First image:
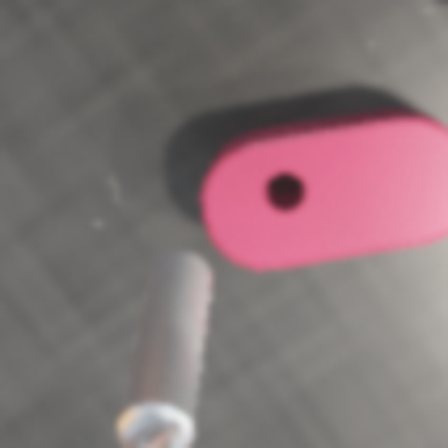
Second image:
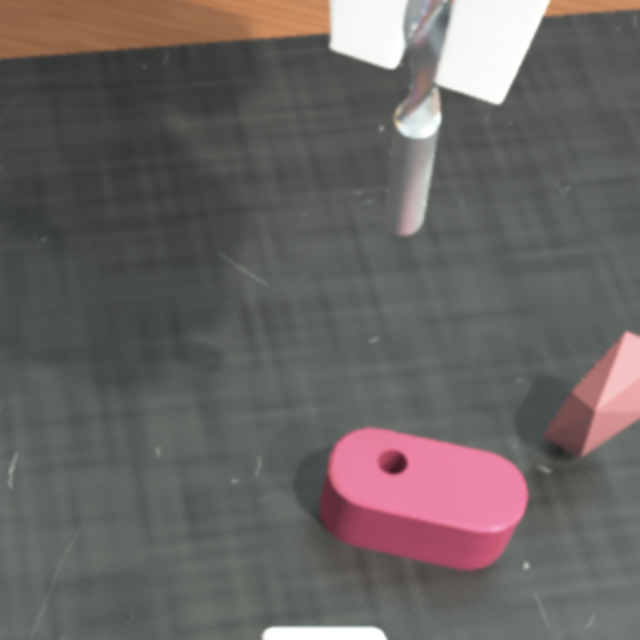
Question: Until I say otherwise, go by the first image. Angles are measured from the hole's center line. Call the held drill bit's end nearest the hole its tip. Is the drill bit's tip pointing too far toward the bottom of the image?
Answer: No
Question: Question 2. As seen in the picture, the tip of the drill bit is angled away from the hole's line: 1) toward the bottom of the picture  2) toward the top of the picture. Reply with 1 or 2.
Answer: 2
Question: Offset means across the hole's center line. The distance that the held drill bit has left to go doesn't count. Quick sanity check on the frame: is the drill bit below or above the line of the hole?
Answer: Above
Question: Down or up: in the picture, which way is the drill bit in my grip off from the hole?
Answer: up
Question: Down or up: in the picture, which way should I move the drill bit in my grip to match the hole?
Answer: down
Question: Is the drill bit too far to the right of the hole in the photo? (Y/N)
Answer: N
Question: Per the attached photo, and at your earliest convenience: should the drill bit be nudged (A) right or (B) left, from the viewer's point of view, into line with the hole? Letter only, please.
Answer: A
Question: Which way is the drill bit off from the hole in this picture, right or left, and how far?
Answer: Left, 11.5 mm
